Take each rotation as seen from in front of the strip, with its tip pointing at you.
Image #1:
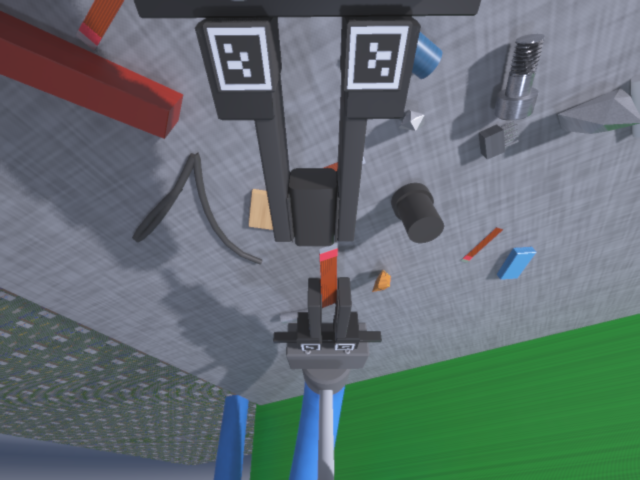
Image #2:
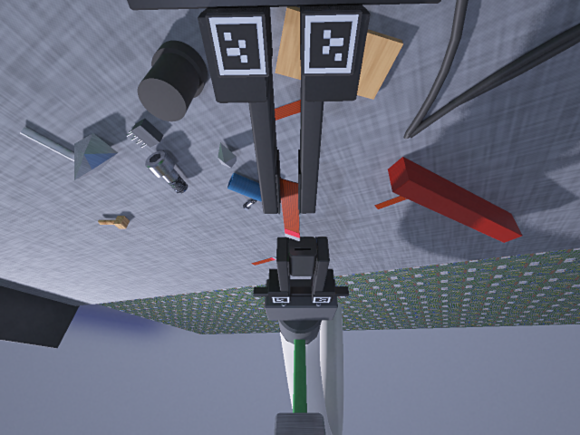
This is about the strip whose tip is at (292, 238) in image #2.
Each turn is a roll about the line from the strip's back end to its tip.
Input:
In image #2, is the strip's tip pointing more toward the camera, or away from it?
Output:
away
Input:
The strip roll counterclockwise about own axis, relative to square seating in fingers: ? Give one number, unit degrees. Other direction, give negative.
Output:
23
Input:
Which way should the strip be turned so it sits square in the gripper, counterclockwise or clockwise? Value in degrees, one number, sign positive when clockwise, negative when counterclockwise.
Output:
23
